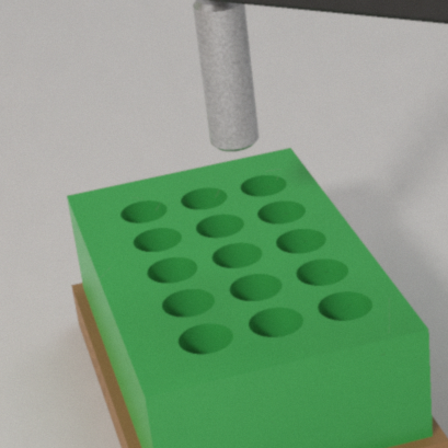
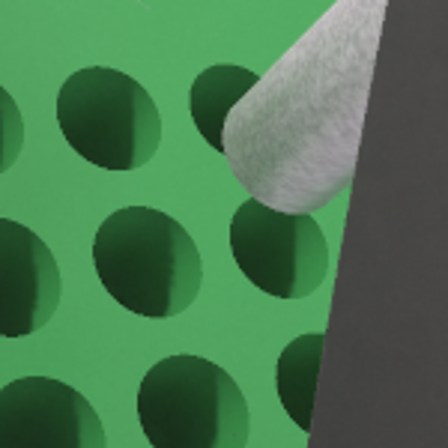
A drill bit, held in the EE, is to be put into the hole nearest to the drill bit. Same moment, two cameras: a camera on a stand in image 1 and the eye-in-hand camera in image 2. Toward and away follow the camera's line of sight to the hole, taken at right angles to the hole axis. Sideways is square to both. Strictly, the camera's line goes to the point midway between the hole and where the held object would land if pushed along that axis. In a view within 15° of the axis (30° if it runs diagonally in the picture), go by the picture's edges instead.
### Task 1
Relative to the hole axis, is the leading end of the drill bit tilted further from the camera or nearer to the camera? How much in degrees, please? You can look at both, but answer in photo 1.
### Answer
0 degrees
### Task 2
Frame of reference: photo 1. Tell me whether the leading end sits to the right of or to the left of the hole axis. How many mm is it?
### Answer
Right, 2.8 mm
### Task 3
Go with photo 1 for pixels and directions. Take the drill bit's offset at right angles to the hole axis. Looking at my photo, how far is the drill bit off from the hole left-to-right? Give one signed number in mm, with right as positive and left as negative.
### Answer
+2.8 mm
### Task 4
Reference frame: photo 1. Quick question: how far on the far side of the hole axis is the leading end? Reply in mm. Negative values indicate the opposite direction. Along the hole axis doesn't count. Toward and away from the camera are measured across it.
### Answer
-1.3
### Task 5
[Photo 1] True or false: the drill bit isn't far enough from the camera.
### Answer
True
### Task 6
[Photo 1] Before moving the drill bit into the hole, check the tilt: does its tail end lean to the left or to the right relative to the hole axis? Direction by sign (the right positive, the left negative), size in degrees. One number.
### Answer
0
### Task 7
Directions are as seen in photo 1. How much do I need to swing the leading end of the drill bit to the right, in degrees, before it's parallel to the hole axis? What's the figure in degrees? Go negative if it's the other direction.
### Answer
0
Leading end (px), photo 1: (235, 143)
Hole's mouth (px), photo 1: (237, 255)
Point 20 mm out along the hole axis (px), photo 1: (229, 188)
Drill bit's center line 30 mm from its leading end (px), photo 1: (221, 31)
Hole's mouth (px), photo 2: (148, 261)
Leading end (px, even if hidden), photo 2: (276, 157)
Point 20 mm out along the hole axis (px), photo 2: (224, 190)
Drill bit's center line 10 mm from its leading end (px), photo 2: (329, 109)
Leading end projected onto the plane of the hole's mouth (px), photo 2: (139, 282)
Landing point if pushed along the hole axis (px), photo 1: (247, 256)
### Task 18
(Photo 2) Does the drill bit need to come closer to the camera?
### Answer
No.
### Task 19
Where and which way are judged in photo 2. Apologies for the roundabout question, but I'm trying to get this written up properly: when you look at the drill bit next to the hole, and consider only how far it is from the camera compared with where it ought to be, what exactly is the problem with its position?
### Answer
It's too close to the camera
